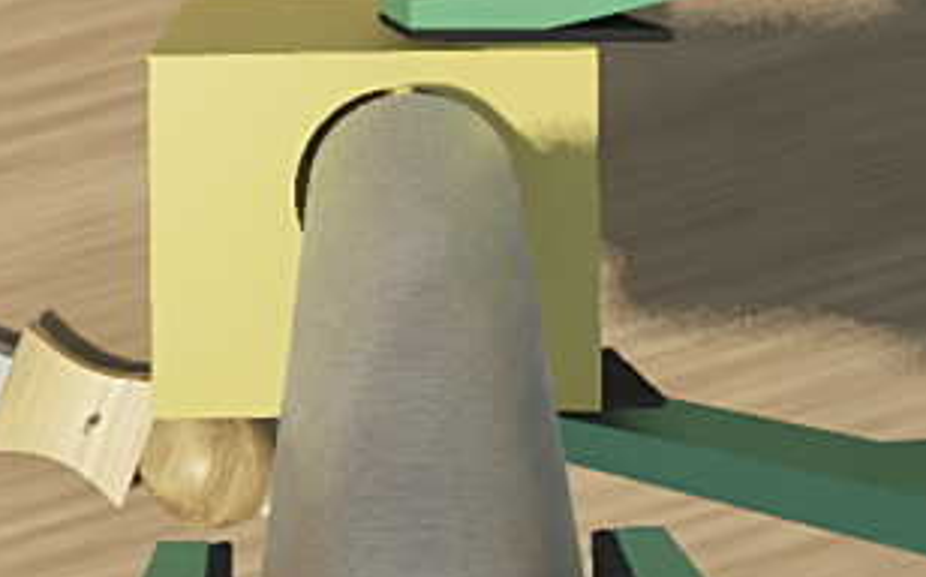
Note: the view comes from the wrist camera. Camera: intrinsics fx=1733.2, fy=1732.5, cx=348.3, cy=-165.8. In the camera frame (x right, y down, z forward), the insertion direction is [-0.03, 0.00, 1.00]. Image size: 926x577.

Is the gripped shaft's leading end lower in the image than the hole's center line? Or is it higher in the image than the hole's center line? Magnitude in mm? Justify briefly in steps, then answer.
Tip at (413, 186), hole at (399, 192)
Gap along the axis ≈ 4.8 mm
Pushed straight in, it lands at (410, 178)
Its miss has a component of 13.4 px toward the top of the picture
Scale that way ≈ 7.36 px/mm
Offset = 13.4 / 7.36 = 1.8 mm
Answer: 1.8 mm higher
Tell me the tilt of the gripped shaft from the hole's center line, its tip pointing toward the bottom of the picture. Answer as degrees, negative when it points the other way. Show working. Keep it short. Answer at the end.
Tip at (413, 186)
50 mm back along its center line: (417, 378)
If it were straight, that would be at (445, 285)
The difference has a component of 96.4 px toward the bottom of the picture
At about 9.57 px/mm, that's 96.4 / 9.57 = 10.1 mm
Its tail end leans asin(10.1 / 50) = 12° that way, so its tip points toward the top of the picture
Answer: -12
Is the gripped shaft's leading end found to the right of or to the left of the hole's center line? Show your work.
Tip at (413, 186), hole at (399, 192)
Gap along the axis ≈ 4.8 mm
Pushed straight in, it lands at (410, 178)
Its miss has a component of 11.2 px to the right
Scale that way ≈ 7.36 px/mm
Offset = 11.2 / 7.36 = 1.5 mm
Answer: right
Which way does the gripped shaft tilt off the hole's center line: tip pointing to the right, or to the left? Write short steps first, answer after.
Tip at (413, 186)
50 mm back along its center line: (417, 378)
If it were straight, that would be at (445, 285)
The difference has a component of 27.3 px to the left
At about 9.57 px/mm, that's 27.3 / 9.57 = 2.9 mm
Its tail end leans asin(2.9 / 50) = 3° that way, so its tip points to the right
Answer: right
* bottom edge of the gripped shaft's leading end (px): (412, 268)
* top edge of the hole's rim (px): (399, 87)
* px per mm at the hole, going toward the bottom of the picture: 7.4
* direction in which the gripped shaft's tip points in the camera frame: [0.03, -0.21, 0.98]
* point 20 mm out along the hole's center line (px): (409, 226)
